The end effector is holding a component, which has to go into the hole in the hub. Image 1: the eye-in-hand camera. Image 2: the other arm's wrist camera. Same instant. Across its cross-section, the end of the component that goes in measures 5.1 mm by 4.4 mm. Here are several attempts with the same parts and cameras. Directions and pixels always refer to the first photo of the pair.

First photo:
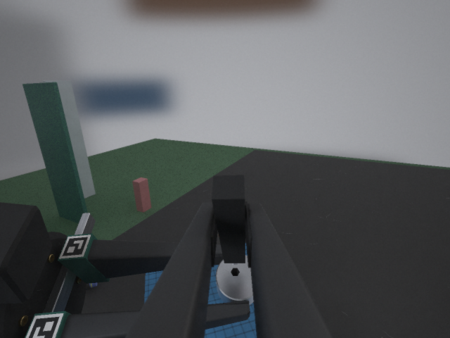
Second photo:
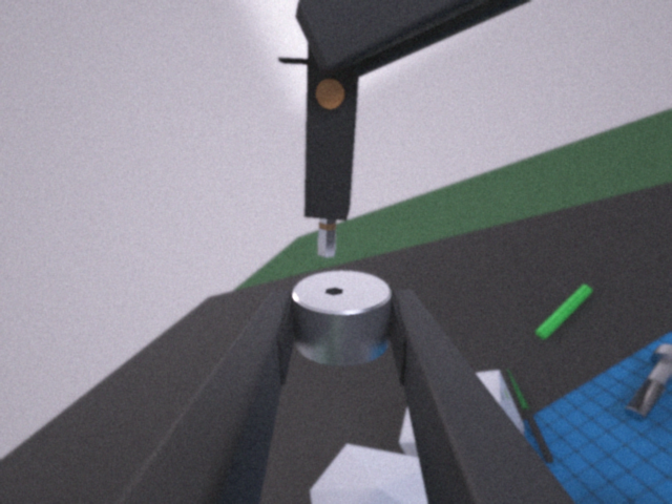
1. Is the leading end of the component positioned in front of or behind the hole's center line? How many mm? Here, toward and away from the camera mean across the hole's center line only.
behind, 2.0 mm
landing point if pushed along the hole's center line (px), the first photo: (235, 268)

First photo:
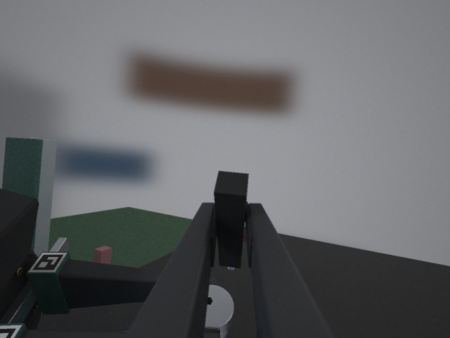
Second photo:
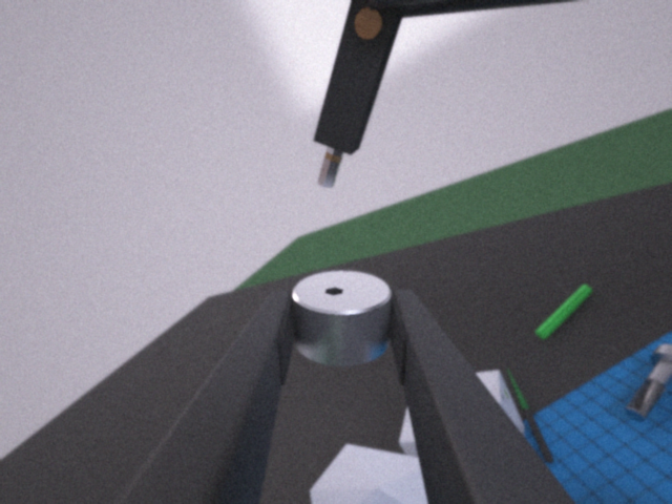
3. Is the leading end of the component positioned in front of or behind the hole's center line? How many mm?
behind, 4.7 mm
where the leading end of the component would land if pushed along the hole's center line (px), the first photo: (225, 297)

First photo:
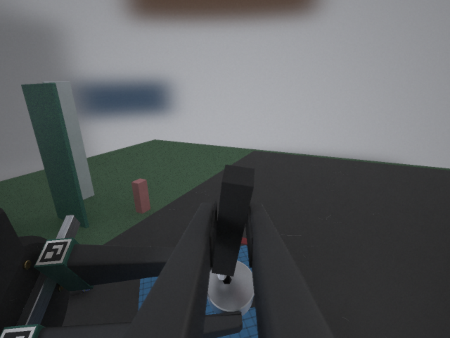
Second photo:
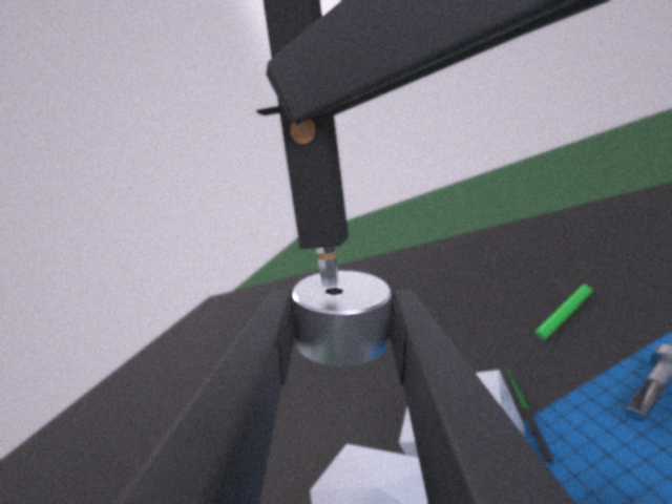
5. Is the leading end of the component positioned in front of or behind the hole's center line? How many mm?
behind, 0.8 mm
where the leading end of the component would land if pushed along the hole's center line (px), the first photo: (222, 278)

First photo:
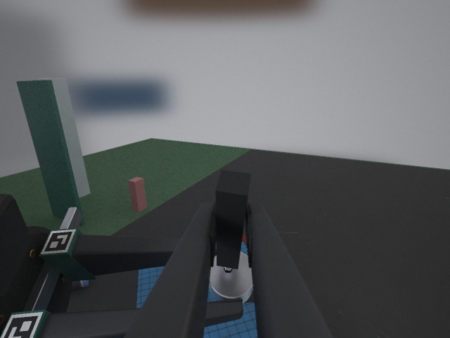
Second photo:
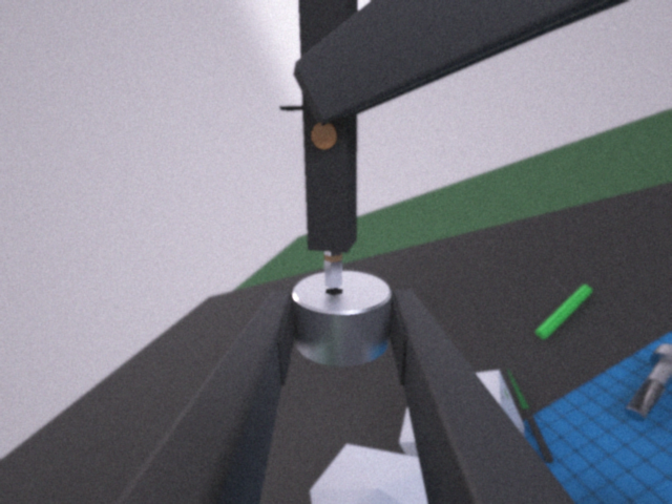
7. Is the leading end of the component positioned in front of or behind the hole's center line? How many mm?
behind, 0.1 mm
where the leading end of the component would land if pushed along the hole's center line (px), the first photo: (228, 268)

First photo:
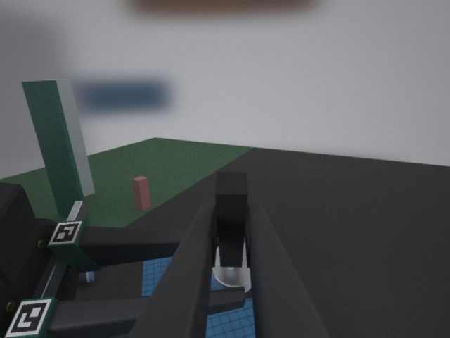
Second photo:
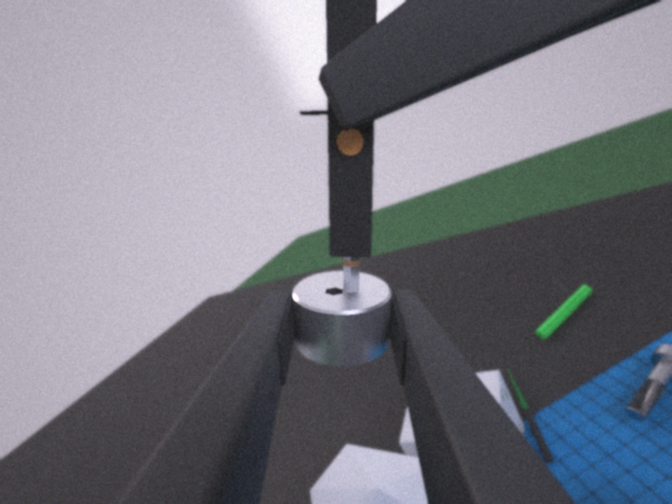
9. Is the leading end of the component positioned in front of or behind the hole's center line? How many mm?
in front, 4.8 mm
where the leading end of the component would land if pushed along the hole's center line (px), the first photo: (231, 266)
